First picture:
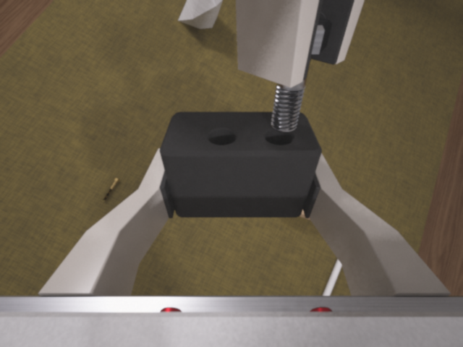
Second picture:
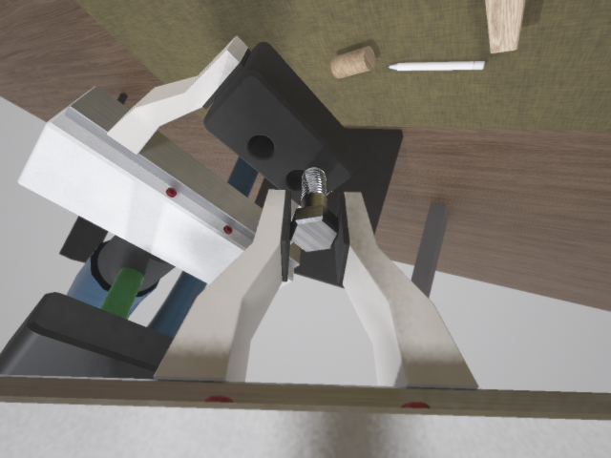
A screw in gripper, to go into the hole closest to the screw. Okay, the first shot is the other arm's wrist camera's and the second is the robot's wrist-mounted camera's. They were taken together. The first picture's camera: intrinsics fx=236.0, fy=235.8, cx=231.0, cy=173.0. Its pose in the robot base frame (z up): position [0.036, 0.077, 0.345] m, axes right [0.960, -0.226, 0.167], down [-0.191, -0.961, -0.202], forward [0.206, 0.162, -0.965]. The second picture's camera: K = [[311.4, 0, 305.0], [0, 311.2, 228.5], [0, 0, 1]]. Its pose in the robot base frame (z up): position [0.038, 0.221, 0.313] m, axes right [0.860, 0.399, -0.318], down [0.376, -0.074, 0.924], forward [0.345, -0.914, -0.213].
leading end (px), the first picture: [283, 126]
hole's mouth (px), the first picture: [278, 135]
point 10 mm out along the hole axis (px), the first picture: [282, 111]
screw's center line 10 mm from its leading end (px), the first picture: [287, 101]
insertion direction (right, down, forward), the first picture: [0.00, 0.73, 0.68]
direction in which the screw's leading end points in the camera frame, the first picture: [0.00, 0.73, 0.68]
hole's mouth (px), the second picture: [298, 180]
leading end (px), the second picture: [314, 176]
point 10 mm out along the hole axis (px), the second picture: [297, 195]
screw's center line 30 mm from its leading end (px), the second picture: [314, 226]
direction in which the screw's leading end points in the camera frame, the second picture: [0.02, -0.70, 0.71]
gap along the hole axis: 0.3 mm
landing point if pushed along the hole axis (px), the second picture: [314, 176]
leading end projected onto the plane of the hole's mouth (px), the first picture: [283, 126]

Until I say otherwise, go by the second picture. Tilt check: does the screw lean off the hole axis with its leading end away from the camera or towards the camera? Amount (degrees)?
0°

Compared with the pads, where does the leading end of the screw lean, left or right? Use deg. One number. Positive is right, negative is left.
0

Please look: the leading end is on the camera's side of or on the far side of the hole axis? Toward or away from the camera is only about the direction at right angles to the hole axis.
camera's side

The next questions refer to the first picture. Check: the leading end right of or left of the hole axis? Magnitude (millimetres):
right, 1.2 mm
